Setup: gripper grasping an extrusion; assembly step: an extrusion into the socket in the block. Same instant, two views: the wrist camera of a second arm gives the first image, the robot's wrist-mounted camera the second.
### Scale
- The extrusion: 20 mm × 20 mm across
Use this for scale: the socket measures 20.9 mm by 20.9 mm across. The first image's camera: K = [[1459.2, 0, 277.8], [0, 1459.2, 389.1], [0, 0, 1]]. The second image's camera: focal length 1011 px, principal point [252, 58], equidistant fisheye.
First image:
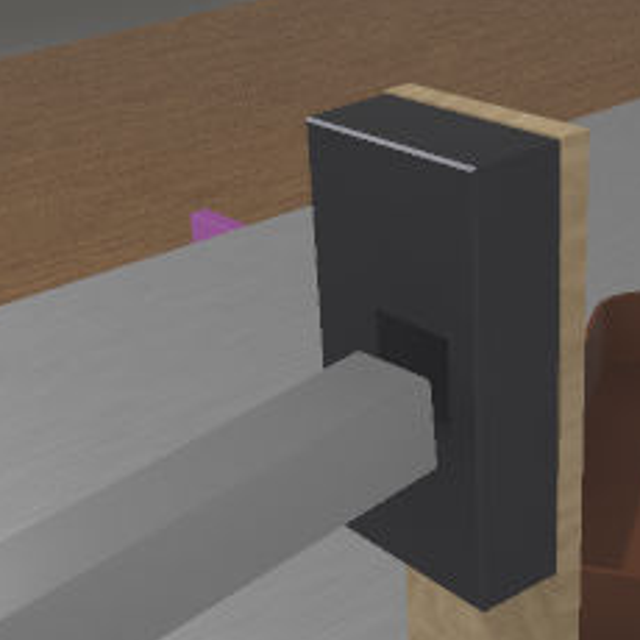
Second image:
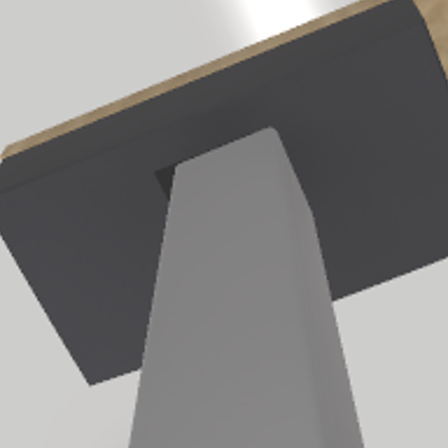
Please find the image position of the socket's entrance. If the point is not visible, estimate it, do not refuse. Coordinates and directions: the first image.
[412, 372]

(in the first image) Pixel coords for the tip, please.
[395, 409]

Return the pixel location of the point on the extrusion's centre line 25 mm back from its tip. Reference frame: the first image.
[299, 465]

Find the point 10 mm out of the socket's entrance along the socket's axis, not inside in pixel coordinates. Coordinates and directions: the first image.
[373, 389]

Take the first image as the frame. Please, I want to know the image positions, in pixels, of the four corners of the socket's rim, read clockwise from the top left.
[375, 308], [448, 339], [450, 438], [380, 402]

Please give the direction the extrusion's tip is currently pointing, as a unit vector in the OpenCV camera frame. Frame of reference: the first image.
[0.75, -0.40, 0.53]

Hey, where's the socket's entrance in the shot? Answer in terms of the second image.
[226, 198]

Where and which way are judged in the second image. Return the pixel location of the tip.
[244, 193]

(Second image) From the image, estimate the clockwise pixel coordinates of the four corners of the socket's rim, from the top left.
[153, 171], [254, 131], [297, 224], [199, 261]

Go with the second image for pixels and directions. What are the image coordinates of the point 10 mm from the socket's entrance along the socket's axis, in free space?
[224, 221]

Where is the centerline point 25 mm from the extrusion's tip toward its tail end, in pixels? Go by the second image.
[246, 244]

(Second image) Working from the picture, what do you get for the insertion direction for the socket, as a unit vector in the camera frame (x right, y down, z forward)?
[0.01, -0.29, 0.96]

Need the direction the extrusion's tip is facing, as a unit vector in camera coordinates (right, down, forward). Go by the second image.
[-0.02, -0.20, 0.98]

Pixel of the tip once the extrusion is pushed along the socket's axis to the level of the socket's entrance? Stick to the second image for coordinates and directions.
[245, 179]

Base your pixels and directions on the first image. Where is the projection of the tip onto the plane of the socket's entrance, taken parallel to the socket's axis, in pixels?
[421, 398]

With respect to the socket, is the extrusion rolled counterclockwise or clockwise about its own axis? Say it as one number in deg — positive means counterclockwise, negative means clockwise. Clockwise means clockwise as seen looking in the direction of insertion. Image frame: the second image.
-0.5

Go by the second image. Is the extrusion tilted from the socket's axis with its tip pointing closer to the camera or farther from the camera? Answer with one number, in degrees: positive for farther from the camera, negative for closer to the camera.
5.8

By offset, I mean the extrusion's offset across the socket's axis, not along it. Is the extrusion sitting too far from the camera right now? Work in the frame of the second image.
No

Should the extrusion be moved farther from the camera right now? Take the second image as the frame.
Yes
